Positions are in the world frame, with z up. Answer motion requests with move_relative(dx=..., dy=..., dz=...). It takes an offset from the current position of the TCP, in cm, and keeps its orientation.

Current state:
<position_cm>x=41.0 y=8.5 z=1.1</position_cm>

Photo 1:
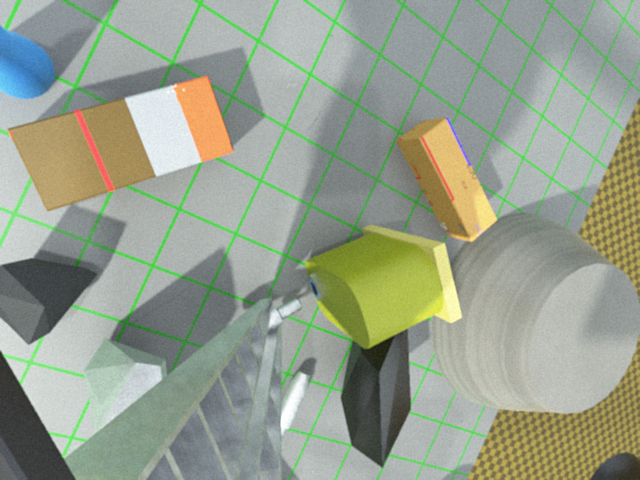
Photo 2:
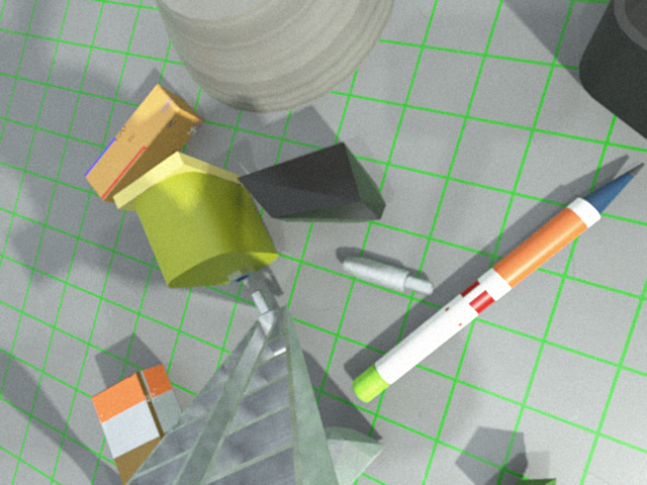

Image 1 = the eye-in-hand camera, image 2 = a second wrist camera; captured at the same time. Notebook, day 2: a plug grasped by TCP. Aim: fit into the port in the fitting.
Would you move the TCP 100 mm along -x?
move_relative(dx=-10.0, dy=0.0, dz=0.0)
